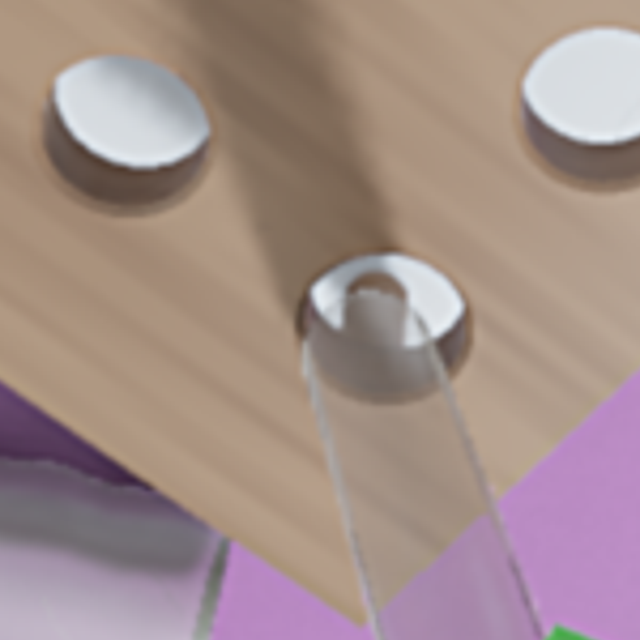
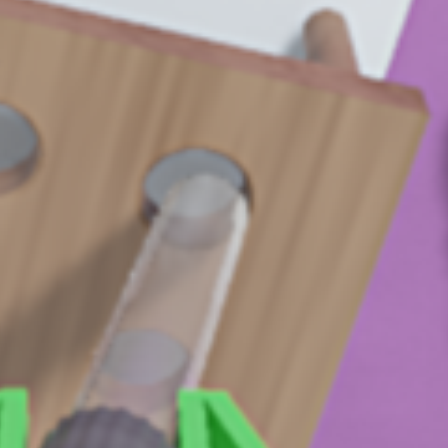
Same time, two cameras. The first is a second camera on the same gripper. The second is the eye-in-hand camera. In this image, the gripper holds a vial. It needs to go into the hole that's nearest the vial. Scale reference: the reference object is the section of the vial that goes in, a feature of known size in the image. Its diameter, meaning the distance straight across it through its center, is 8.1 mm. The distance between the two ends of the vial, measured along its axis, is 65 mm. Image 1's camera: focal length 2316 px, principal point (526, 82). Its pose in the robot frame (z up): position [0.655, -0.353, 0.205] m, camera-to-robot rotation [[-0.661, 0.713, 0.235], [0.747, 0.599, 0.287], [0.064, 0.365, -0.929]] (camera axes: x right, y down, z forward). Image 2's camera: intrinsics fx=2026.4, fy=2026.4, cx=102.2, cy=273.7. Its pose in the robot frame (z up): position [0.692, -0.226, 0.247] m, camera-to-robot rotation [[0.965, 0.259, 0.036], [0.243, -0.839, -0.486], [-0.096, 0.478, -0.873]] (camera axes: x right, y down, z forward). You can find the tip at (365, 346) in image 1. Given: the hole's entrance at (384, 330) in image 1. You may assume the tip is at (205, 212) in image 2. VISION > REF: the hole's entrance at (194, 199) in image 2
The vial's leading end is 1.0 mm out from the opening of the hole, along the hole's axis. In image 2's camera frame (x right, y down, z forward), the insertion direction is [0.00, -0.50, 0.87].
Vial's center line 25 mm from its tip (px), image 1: (437, 568)
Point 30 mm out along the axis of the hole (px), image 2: (209, 375)
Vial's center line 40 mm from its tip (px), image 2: (140, 386)
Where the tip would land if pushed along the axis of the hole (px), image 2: (205, 207)
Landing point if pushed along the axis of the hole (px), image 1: (366, 337)
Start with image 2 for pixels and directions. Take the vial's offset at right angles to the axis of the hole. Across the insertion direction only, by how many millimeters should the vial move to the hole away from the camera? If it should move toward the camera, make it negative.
-0.9 mm
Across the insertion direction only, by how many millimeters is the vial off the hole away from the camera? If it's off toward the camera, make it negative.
+0.9 mm
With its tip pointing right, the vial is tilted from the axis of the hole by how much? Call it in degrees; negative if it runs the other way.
9
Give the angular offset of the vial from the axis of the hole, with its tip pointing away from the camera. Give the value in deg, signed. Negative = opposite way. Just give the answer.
10
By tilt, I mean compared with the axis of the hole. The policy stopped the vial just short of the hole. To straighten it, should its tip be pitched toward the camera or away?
Its tip should be pitched toward the camera.
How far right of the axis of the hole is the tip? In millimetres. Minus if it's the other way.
0.9
